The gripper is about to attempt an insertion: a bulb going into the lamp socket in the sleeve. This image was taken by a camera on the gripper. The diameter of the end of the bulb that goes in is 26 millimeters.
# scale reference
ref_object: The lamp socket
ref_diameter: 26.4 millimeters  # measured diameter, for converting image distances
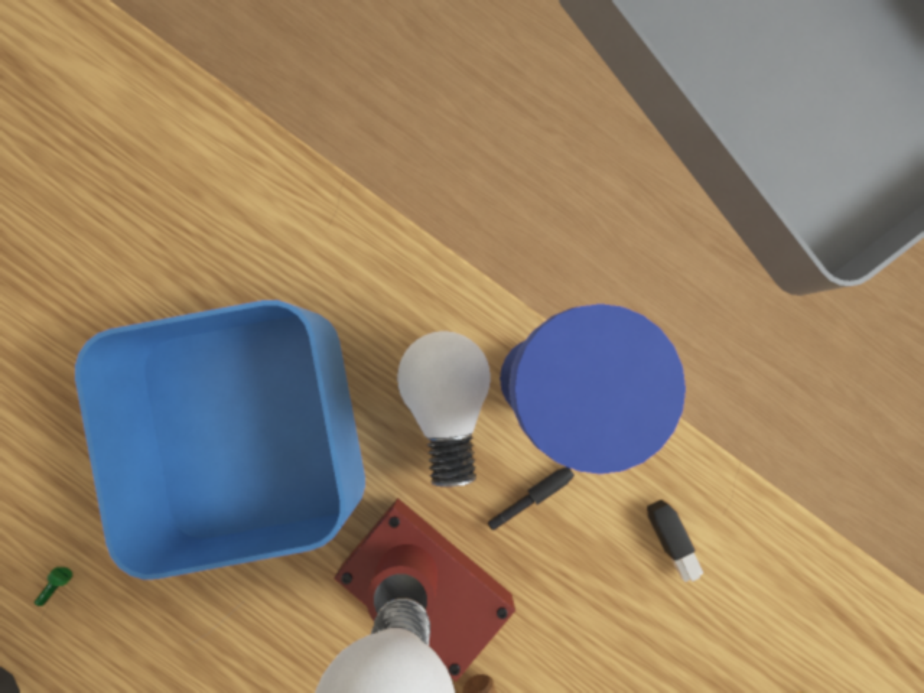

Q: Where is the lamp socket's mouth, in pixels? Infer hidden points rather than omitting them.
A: [400, 600]

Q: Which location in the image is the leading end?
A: [402, 624]

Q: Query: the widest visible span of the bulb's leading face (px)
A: 51

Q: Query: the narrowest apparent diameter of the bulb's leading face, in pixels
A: 51

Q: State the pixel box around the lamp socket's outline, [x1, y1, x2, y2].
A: [373, 573, 427, 627]

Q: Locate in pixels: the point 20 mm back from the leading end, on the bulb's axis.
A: [397, 651]

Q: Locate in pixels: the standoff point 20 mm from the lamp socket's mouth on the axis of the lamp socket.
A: [395, 622]

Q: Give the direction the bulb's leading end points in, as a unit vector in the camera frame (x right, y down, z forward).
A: [-0.01, 0.00, 1.00]

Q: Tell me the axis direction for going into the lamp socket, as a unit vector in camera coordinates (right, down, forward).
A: [0.00, 0.00, 1.00]

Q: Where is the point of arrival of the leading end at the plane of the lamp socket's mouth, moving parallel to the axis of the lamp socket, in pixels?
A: [406, 607]

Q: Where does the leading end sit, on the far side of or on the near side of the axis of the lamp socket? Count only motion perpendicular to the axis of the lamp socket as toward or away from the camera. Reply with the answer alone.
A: far side

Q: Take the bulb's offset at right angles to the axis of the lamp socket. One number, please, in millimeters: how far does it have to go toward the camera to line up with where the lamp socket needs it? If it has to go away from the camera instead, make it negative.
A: +2.9 mm

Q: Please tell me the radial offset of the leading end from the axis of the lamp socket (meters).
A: 0.0044
